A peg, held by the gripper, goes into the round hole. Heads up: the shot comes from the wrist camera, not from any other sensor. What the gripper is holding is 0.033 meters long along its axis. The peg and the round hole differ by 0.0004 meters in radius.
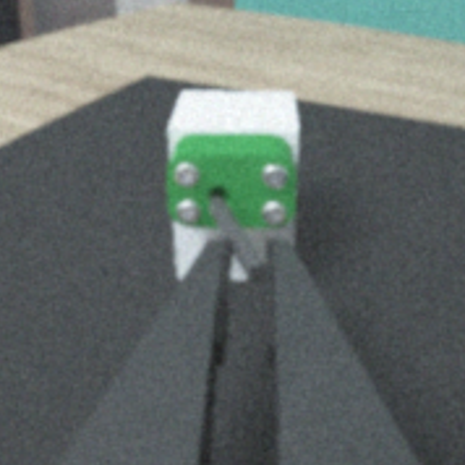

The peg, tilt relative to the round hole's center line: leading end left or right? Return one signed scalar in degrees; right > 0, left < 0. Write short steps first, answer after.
Leading end at [215, 201]
30 mm back along its center line: [253, 266]
If it were straight, that would be at [206, 268]
The difference has a component of 46.7 px right
At about 4.57 px/mm, that's 46.7 / 4.57 = 10.2 mm
Its rear end leans asin(10.2 / 30) = 20° that way, so its leading end points left
So: -20
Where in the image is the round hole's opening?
[219, 196]
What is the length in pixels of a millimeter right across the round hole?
3.8
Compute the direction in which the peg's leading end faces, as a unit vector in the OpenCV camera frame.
[-0.34, -0.36, 0.87]
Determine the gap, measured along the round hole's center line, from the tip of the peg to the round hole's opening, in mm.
2.3 mm
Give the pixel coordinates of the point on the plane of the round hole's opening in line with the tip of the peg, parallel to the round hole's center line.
[216, 197]
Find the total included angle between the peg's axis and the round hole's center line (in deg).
20 deg
